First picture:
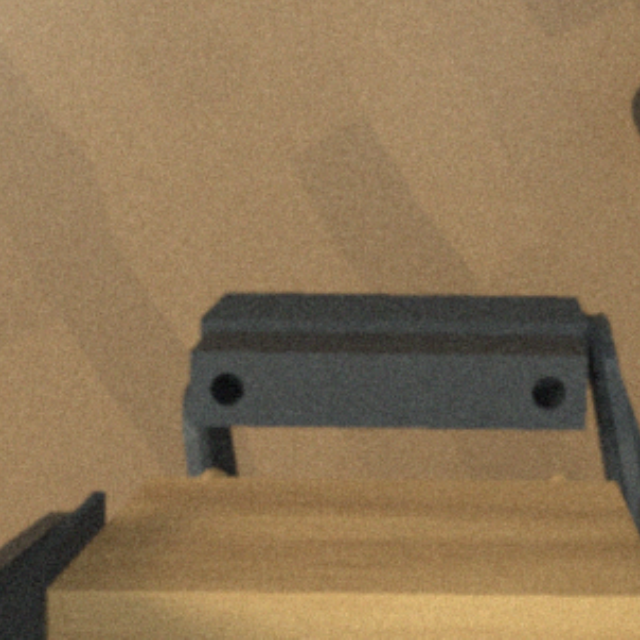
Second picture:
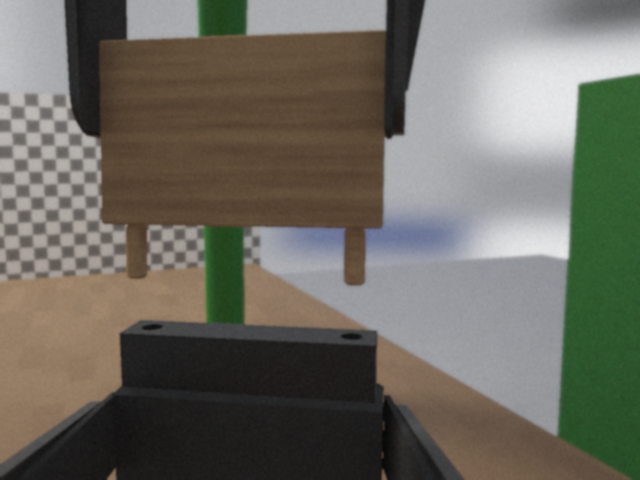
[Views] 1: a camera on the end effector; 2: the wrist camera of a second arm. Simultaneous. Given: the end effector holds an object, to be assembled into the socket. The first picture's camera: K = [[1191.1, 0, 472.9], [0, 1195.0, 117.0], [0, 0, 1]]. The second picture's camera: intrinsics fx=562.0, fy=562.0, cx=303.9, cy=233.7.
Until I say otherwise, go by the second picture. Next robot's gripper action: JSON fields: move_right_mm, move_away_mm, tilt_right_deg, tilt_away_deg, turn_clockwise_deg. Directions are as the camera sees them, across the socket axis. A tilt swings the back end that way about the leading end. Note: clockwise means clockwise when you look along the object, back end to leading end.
{"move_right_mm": 1.2, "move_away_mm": 8.3, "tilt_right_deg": -1, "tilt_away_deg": -4, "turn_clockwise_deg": 0}
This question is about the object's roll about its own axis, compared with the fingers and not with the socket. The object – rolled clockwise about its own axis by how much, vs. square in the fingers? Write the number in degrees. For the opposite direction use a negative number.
0
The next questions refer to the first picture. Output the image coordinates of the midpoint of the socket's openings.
(388, 391)
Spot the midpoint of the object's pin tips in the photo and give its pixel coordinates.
(389, 486)
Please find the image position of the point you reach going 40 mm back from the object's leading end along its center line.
(361, 617)
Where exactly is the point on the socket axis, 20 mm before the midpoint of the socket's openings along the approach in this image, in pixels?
(377, 439)
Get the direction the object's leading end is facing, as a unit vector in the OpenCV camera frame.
[-0.01, 0.01, 1.00]
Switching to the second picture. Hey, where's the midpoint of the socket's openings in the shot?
(249, 331)
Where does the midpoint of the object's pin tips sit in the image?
(242, 281)
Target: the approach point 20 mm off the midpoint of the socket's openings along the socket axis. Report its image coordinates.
(247, 237)
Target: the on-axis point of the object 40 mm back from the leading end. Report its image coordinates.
(242, 71)
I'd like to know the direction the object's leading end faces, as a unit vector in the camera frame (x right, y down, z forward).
[-0.01, 1.00, 0.06]
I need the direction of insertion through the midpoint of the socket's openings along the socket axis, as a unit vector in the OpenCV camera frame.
[0.00, 0.99, 0.13]
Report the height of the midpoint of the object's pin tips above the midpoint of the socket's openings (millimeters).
13 mm
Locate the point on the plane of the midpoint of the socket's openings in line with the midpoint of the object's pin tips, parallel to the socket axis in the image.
(243, 344)
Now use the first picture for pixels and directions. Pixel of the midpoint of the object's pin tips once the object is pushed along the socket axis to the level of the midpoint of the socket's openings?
(395, 452)
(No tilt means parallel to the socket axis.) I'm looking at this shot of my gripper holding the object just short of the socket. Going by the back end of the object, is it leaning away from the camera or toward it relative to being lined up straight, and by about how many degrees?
Toward the camera, 4°
